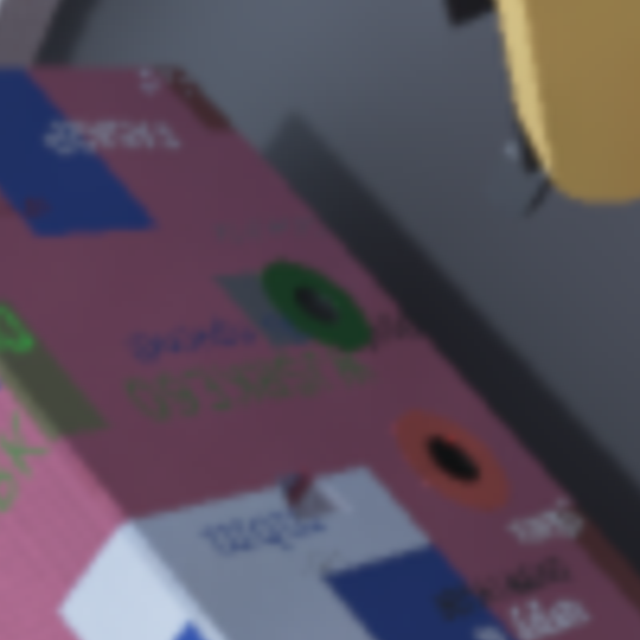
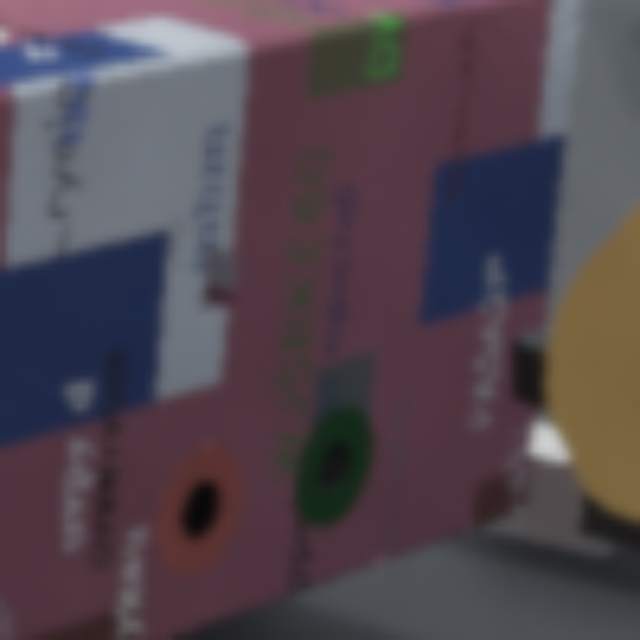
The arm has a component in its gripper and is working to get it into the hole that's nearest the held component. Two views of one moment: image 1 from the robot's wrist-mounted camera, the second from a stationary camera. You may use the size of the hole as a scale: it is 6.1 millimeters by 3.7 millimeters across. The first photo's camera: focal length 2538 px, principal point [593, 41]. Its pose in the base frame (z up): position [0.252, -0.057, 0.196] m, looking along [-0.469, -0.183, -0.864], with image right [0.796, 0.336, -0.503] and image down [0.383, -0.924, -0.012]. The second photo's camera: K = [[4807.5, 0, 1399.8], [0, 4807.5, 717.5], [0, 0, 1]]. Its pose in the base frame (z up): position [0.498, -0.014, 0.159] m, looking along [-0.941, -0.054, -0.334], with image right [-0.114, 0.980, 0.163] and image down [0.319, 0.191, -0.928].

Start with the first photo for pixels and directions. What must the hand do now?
Swing the component's tail end 5° right and 7° to the near side, pivoting on its tip. Turn it 19° clockwise, as seen from its tail end. Shift the component 1 mm right and 1 mm to the far side. Then push it straight in.
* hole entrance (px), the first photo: [308, 494]
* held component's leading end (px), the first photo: [507, 203]
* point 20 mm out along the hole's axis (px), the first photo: [472, 277]
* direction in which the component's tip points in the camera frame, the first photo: [-0.51, 0.84, 0.19]
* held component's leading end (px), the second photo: [522, 358]
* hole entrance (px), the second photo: [219, 282]
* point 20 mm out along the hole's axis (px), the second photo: [446, 352]
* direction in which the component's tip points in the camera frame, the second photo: [-0.93, -0.32, 0.19]
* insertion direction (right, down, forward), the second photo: [-0.90, -0.28, 0.34]
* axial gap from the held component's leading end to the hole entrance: 26 mm
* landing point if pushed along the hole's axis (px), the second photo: [227, 268]
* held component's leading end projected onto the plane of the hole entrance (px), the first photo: [292, 488]
